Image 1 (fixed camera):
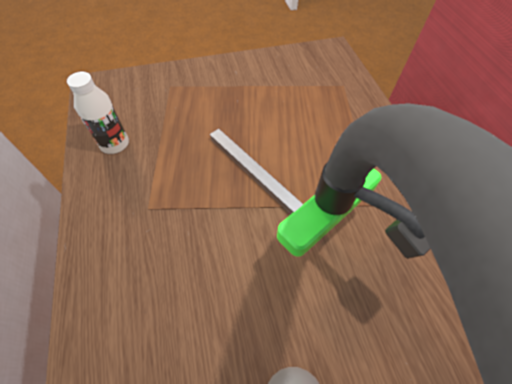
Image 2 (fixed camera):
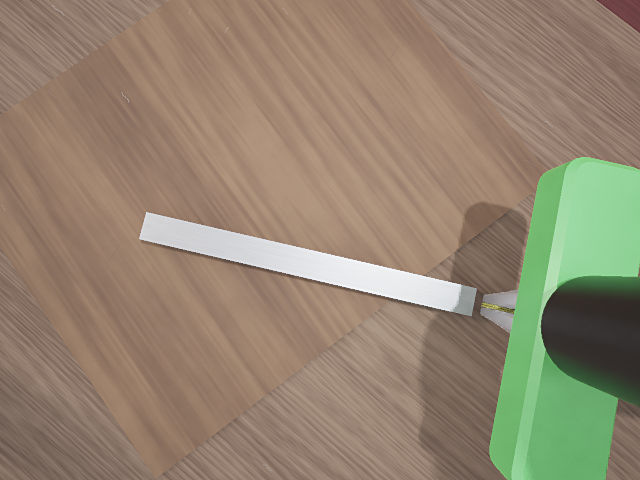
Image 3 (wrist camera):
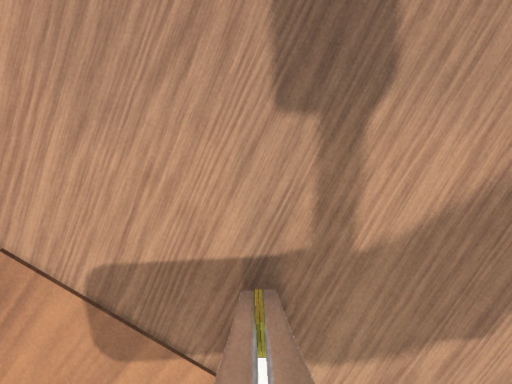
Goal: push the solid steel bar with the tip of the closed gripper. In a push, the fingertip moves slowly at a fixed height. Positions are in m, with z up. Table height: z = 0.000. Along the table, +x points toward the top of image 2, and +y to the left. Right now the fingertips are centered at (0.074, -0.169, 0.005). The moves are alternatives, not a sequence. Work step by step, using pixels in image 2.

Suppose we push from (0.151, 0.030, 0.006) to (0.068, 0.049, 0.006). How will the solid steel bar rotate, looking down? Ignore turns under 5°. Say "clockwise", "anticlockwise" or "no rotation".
Center of mass: (307, 263)
Path: (201, 195) to (169, 316)
Looking along the push, its line passes 0.083 m right of the center of mass.
Pushing on the right turns it counterclockwise.
Answer: anticlockwise

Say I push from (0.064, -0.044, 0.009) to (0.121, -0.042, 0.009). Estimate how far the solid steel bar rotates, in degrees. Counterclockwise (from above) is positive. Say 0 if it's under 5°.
Center of mass: (307, 263)
Path: (307, 322) to (305, 238)
Looking along the push, its line passes 0.001 m left of the center of mass.
That leaves almost no lever to turn it.
Answer: 0
